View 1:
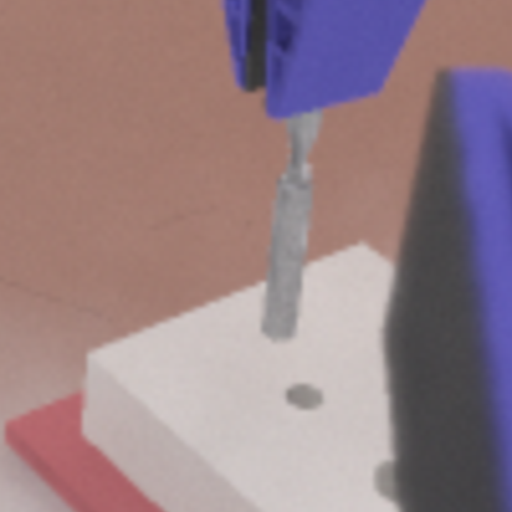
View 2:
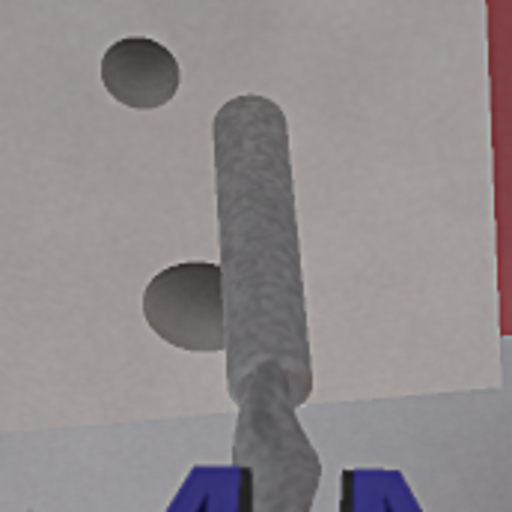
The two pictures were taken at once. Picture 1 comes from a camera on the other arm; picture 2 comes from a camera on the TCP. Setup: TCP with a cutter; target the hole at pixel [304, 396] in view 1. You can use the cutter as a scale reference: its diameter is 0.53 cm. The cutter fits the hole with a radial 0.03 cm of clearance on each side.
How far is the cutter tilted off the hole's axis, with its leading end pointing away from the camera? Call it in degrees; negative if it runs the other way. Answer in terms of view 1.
-5
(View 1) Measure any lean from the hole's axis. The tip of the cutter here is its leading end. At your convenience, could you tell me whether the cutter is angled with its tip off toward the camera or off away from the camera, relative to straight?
Toward
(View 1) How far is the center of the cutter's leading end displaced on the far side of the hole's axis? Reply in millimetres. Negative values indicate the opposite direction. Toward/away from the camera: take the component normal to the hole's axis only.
6
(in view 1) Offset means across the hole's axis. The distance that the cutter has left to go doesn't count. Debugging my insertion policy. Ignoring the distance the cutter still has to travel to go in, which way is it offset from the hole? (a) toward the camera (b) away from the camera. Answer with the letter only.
b
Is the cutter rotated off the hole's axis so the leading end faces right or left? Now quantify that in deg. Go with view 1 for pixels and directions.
Right, 2°
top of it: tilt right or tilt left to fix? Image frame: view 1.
right
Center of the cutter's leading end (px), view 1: (278, 333)
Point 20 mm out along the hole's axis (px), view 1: (322, 289)
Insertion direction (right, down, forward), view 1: [-0.07, 0.79, 0.61]
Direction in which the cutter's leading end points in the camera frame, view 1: [-0.05, 0.84, 0.54]
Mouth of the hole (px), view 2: (140, 74)
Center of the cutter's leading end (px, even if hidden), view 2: (249, 123)
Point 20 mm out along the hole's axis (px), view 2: (116, 250)
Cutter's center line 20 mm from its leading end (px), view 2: (265, 319)
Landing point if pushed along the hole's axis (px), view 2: (252, 72)
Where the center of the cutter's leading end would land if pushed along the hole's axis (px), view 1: (273, 364)
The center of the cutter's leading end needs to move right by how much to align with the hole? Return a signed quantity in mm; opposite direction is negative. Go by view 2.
-8
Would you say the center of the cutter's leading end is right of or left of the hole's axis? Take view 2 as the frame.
Right
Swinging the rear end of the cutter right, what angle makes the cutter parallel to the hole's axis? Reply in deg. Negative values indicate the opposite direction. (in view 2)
-5
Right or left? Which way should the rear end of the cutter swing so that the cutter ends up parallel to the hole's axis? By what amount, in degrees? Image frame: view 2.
Left, 5°
